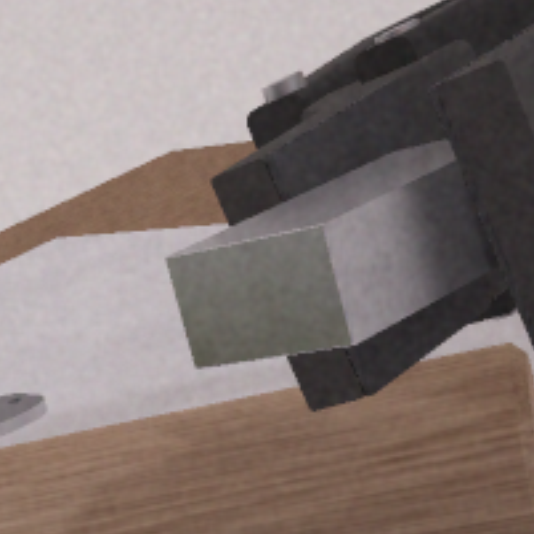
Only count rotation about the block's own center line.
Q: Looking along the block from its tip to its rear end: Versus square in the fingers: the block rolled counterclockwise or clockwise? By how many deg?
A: 7 deg clockwise

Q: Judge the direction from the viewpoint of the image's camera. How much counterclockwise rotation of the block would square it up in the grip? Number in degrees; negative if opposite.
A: 7

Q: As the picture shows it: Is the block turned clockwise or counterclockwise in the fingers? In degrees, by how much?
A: 7 deg clockwise
